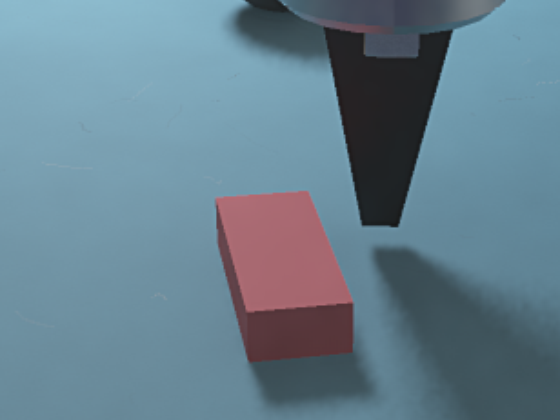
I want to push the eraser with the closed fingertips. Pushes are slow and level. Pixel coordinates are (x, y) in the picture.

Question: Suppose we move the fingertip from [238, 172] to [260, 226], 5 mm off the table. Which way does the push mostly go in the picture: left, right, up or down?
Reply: down

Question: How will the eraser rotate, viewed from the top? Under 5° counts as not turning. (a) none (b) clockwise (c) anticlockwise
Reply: a
